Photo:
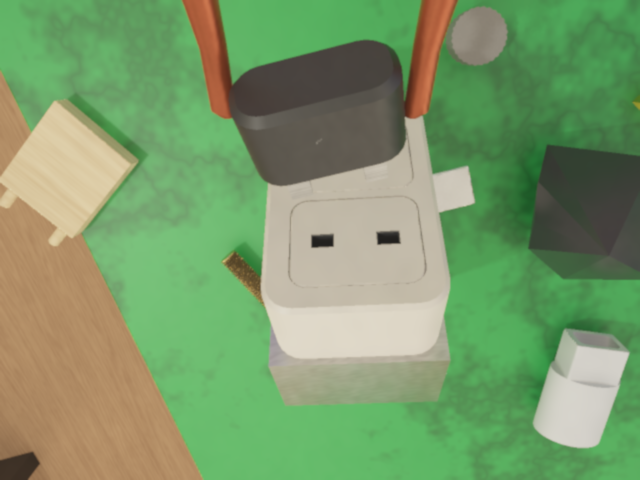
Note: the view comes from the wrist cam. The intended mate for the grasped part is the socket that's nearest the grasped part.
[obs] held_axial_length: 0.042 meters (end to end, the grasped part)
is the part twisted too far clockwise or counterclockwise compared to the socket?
counterclockwise

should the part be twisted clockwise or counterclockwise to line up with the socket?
clockwise

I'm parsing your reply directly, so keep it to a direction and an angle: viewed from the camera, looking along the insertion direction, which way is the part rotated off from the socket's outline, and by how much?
counterclockwise 8°

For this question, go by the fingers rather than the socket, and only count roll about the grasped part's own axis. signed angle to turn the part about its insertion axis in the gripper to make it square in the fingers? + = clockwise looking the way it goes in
+9°

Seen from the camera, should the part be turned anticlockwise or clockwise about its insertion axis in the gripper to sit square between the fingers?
Clockwise

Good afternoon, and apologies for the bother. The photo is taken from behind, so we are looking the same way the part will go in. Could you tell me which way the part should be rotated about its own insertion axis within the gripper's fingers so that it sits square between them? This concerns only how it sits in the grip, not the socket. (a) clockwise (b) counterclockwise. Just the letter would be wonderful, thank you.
a

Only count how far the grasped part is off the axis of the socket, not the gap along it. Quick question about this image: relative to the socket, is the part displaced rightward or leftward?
It's displaced leftward.

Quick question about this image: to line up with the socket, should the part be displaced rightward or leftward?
It should be displaced rightward.

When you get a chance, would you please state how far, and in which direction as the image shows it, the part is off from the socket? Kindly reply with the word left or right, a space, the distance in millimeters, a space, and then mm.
left 4 mm

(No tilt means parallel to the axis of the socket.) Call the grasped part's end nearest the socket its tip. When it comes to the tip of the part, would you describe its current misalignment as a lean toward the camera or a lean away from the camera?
Away

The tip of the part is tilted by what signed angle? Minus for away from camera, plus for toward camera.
-6°

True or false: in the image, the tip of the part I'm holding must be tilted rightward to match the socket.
False

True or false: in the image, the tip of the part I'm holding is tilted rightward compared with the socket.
True

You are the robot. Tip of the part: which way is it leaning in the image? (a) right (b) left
a
